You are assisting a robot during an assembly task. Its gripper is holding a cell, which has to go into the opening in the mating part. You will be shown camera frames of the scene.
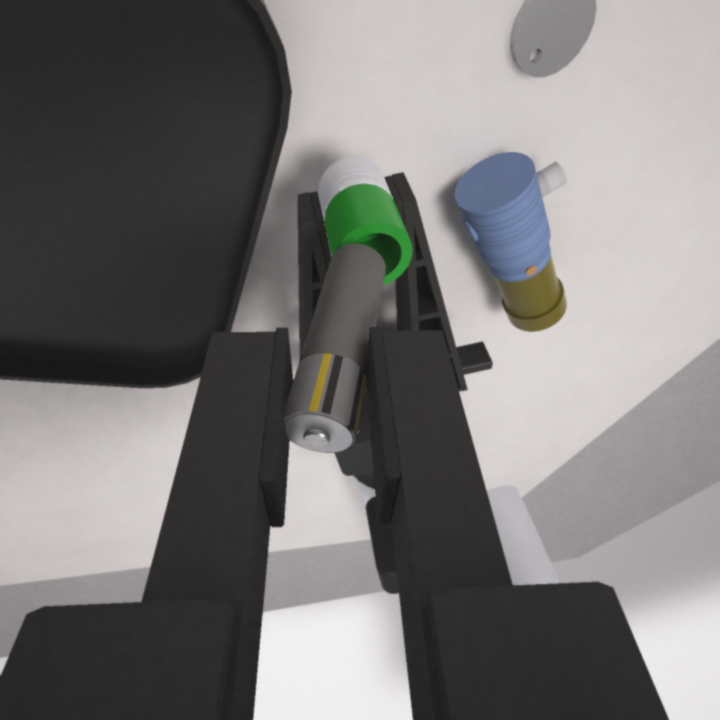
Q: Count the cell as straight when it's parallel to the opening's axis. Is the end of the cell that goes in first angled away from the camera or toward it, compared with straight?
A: away
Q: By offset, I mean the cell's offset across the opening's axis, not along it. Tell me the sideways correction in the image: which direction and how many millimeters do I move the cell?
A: Right, 4.4 mm
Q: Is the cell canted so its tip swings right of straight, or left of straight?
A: Right
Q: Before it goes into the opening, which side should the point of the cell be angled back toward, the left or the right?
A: It should be angled back toward the left.
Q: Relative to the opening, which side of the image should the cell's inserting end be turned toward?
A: Left
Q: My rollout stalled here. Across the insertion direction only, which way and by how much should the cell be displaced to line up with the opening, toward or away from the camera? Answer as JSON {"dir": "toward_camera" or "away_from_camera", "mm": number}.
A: {"dir": "away_from_camera", "mm": 1.1}
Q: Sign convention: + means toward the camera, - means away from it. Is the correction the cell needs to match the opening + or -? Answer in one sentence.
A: The correction is -.
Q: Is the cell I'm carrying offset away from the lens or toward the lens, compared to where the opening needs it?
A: It's offset toward the lens.
